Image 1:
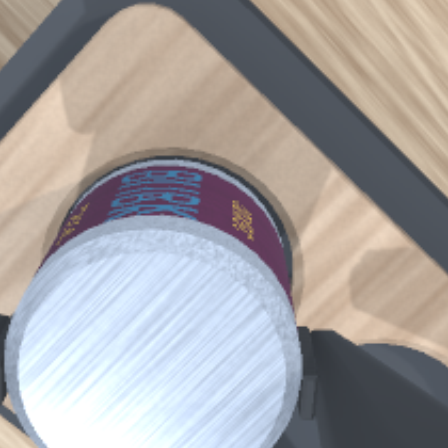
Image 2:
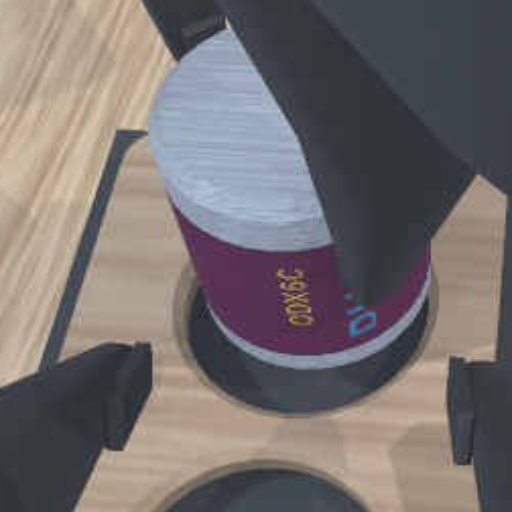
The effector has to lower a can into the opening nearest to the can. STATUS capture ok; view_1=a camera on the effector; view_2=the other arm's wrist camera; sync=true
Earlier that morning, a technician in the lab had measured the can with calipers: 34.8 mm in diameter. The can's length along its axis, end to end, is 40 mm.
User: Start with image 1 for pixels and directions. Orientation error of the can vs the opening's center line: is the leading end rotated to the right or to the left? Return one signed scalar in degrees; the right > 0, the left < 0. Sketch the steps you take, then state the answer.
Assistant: Leading end at (172, 266)
30 mm back along its center line: (158, 345)
If it were straight, that would be at (158, 345)
The difference has a component of 0.0 px to the left
At about 8.05 px/mm, that's 0.0 / 8.05 = 0.0 mm
Its tail end leans asin(0.0 / 30) = 0° that way
Answer: 0
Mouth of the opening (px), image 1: (173, 277)
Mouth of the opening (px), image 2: (305, 298)
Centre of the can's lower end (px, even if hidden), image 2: (319, 277)
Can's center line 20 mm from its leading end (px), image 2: (303, 197)
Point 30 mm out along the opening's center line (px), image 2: (279, 177)
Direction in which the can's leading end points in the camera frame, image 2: [0.02, 0.54, 0.84]
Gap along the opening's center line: 3.5 mm
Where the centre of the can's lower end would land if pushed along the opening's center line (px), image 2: (321, 289)
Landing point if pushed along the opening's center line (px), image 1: (173, 259)
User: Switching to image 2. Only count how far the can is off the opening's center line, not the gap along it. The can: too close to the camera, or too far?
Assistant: Too far
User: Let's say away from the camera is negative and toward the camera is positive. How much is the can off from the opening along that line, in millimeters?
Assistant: -1.1 mm
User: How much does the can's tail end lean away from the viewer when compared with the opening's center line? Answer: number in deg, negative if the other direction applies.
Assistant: 0
